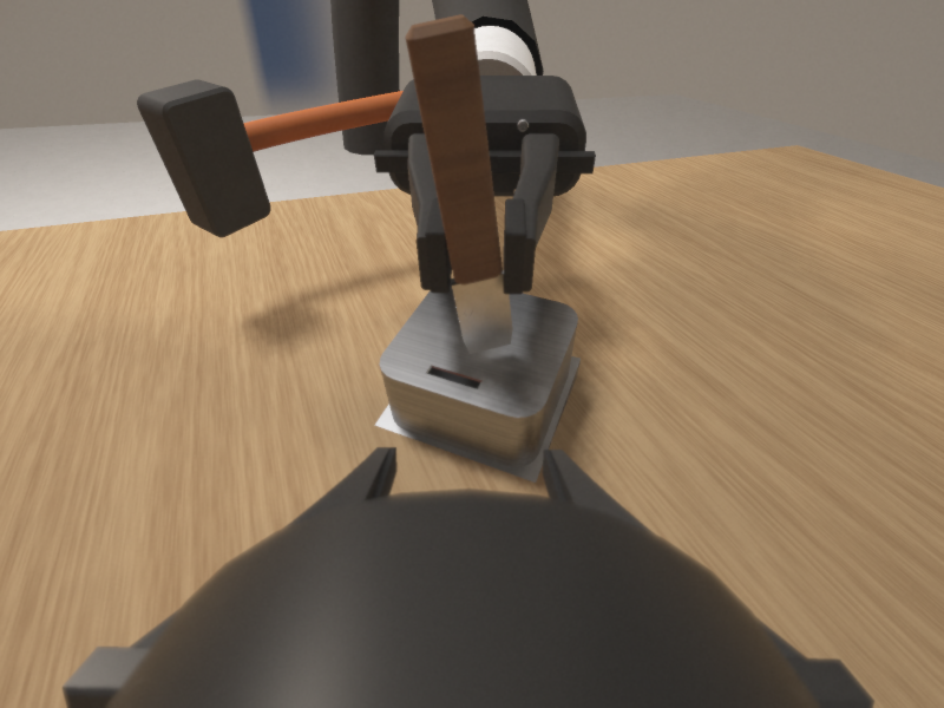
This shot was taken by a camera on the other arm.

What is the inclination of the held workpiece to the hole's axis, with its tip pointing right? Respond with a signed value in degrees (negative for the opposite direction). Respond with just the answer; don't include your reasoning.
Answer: 6
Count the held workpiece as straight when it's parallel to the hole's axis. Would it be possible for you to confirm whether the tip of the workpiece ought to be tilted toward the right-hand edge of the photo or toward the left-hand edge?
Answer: It ought to be tilted toward the left-hand edge.
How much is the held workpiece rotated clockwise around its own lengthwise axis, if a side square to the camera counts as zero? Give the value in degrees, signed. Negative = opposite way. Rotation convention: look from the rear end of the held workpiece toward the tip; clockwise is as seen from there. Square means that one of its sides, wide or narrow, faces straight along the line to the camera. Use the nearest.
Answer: -7
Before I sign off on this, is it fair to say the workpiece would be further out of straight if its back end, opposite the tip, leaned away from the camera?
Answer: Yes
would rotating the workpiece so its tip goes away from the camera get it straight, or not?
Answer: yes
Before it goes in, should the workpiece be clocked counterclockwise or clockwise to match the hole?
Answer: clockwise
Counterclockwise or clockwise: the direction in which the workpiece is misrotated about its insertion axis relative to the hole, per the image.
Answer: counterclockwise
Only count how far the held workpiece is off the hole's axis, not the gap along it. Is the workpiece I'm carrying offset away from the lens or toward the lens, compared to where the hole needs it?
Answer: It's offset away from the lens.
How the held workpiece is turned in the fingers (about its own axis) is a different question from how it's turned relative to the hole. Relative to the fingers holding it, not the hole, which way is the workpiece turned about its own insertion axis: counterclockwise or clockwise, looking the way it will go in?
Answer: Counterclockwise
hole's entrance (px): (453, 376)
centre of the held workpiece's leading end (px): (490, 348)
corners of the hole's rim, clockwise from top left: (431, 366), (480, 381), (477, 388), (427, 372)
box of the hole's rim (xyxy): [427, 366, 480, 388]
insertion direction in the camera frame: [0.03, 0.69, 0.72]
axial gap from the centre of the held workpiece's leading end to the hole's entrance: 4.5 mm
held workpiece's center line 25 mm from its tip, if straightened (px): (489, 298)
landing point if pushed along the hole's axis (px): (490, 356)
